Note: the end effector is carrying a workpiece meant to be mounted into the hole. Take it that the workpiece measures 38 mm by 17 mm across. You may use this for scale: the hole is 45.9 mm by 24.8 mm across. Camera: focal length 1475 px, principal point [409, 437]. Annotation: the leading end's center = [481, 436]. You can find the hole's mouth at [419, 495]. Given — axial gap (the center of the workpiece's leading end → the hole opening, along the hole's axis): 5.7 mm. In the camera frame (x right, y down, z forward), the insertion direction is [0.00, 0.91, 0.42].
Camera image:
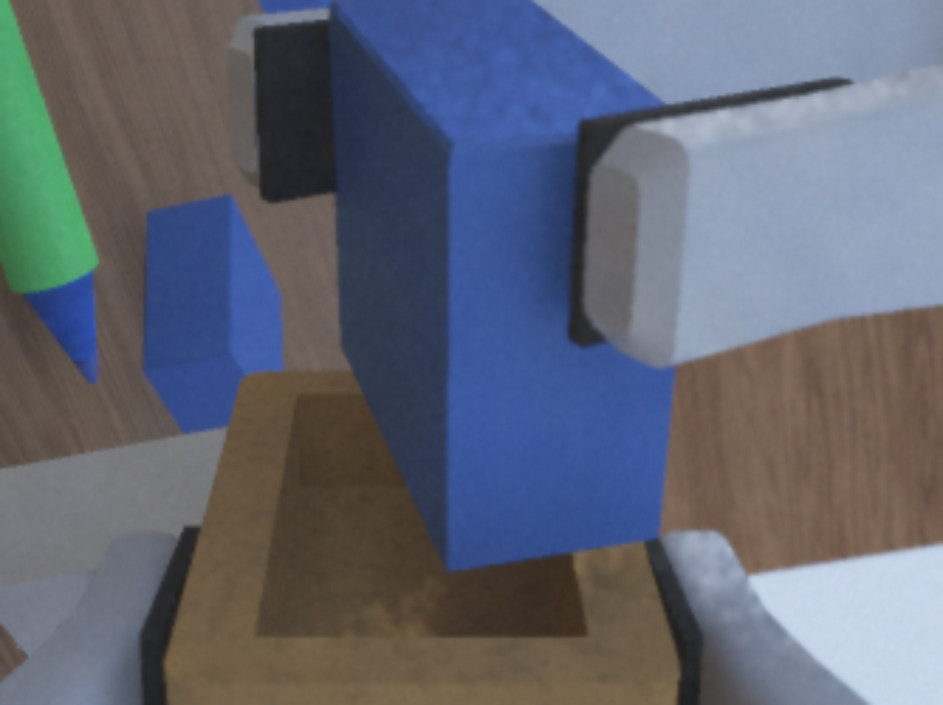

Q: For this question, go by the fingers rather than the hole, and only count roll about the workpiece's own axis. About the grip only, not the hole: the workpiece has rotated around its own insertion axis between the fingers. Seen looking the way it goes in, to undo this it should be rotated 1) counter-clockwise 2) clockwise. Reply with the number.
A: 1
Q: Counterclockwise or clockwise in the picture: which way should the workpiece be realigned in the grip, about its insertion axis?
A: counterclockwise
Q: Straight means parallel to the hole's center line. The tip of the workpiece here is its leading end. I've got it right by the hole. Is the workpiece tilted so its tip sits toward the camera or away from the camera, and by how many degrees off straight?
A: Tip away from the camera, 5.9°
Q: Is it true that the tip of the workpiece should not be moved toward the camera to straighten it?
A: No
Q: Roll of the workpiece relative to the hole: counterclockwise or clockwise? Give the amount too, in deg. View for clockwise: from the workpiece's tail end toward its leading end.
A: Counterclockwise, 14.4°
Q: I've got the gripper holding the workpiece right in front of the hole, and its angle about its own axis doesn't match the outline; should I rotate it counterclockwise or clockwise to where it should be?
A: Rotate it 14.4° clockwise.
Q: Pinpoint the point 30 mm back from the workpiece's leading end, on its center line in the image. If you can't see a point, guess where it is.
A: [488, 98]
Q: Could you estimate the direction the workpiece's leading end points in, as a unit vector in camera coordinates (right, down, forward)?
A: [0.01, 0.86, 0.51]
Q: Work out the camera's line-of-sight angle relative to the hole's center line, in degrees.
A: 62.8°
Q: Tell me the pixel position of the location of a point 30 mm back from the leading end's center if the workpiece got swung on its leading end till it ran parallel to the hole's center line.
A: [489, 88]
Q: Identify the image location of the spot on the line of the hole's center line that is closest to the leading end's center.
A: [419, 437]
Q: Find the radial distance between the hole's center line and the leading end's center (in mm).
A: 5 mm
